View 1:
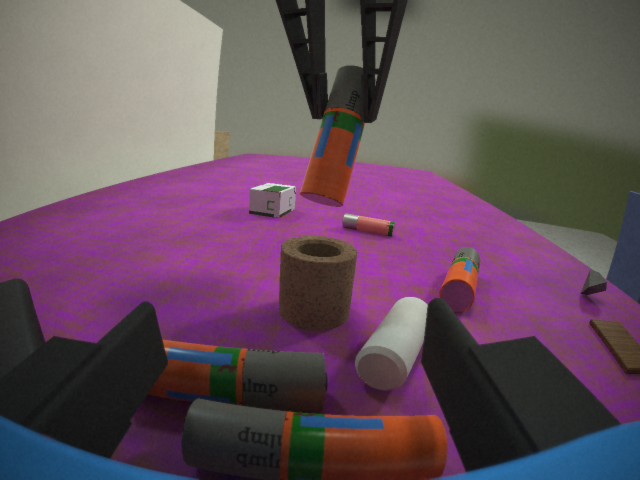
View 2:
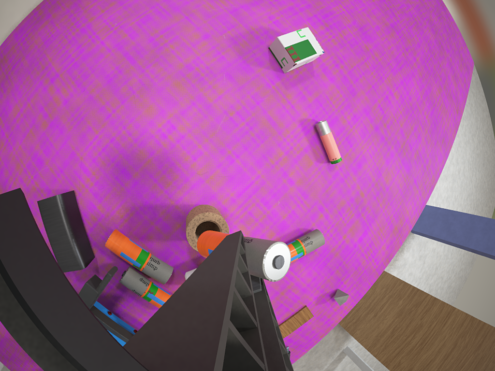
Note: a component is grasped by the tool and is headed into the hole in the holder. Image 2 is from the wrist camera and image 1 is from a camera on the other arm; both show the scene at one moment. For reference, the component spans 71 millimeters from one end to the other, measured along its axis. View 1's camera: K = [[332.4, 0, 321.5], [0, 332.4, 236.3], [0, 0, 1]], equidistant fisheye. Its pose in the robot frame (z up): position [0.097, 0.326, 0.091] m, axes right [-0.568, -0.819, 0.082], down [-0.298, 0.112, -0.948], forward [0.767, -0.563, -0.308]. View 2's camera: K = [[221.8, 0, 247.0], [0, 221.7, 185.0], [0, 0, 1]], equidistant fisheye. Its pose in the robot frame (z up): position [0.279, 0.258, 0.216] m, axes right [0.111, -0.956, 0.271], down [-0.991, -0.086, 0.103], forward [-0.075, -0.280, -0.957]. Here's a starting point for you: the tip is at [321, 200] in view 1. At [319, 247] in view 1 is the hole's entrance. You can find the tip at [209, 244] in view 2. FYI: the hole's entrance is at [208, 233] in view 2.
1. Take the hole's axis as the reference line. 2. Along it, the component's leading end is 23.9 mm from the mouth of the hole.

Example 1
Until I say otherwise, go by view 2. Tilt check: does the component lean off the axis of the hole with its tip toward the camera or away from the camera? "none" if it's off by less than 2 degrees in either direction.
Away
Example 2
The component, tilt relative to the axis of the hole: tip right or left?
Left
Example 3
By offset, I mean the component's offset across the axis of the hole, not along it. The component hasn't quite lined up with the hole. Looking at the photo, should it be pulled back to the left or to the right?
It should be pulled back to the right.
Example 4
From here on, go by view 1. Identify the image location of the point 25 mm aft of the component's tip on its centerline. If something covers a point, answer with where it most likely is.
[335, 151]
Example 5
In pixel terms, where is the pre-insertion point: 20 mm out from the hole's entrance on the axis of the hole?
[322, 207]
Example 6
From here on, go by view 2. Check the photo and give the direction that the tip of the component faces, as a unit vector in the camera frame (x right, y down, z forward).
[-0.63, 0.08, 0.77]
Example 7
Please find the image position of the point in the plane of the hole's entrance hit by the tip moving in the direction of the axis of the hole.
[206, 234]
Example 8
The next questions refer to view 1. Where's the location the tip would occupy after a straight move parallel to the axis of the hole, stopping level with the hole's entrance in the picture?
[317, 248]
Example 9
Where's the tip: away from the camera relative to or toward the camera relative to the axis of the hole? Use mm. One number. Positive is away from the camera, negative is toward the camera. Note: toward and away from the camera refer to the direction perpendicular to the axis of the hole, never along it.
-1.3
